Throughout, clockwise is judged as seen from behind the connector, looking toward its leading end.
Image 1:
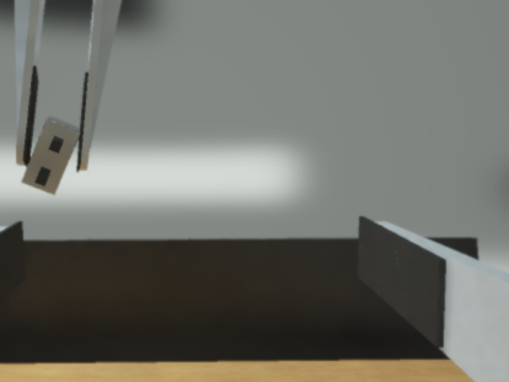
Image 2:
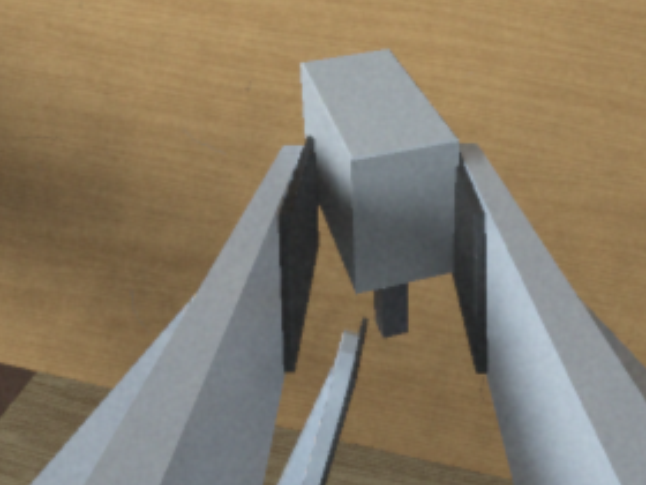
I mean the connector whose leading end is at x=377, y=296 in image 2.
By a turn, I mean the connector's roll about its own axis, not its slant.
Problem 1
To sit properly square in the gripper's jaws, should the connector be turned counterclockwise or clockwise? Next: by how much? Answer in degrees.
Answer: Clockwise, 17.2 deg
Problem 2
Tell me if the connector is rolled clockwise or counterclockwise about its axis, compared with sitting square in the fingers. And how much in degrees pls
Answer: Counterclockwise, 17.2 deg
